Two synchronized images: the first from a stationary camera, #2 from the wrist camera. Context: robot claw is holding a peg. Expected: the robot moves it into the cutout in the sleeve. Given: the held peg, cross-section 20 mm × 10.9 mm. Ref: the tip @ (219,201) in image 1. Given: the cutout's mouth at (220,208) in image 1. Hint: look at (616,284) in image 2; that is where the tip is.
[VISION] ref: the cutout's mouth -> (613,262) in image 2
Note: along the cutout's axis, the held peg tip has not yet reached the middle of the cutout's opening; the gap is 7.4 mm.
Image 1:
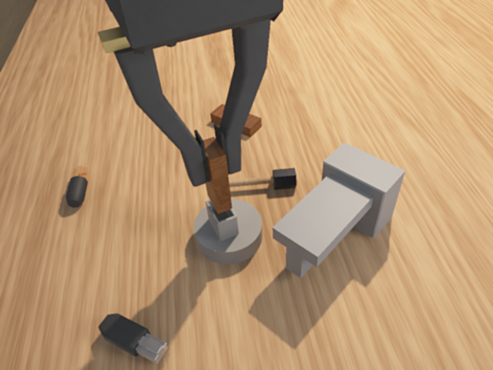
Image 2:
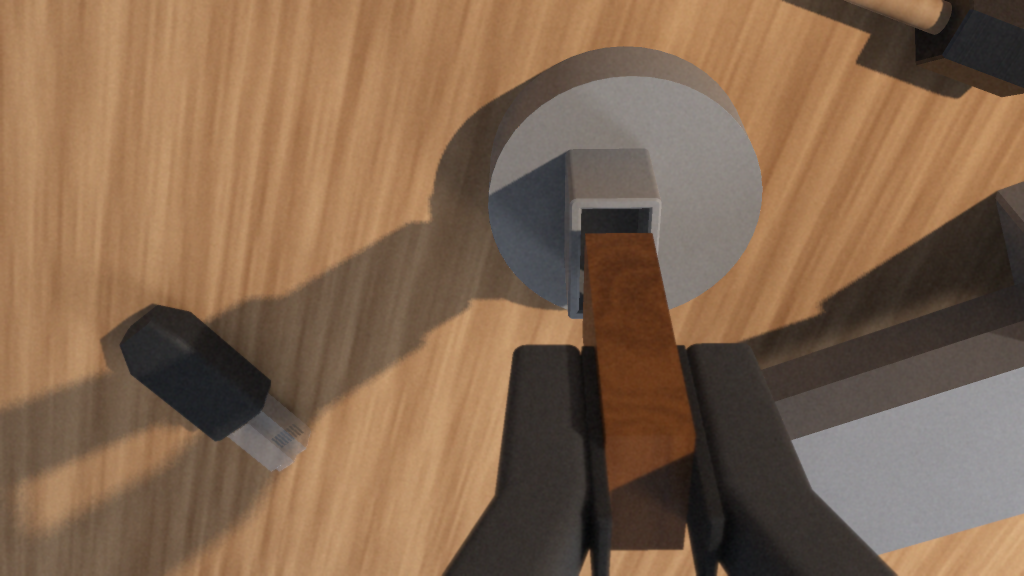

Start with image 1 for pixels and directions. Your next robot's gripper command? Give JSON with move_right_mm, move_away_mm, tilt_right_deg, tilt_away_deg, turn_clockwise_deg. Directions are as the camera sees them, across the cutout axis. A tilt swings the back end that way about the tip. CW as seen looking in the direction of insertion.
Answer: {"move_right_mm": 0.1, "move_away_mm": 0.0, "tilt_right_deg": 0, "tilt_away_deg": 0, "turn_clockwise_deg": 0}
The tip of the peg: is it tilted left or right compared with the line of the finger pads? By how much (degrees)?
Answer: 0 degrees
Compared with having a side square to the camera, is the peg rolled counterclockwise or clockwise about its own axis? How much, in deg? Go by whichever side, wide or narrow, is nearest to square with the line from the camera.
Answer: 16 degrees counterclockwise
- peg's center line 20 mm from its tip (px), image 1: (216,181)
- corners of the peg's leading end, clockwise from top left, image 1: (207,195), (221,190), (232,208), (217,214)
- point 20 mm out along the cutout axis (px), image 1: (217,189)
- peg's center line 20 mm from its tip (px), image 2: (626,356)
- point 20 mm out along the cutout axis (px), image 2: (622,328)
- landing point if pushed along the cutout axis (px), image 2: (613,261)
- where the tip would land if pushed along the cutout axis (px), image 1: (220,208)
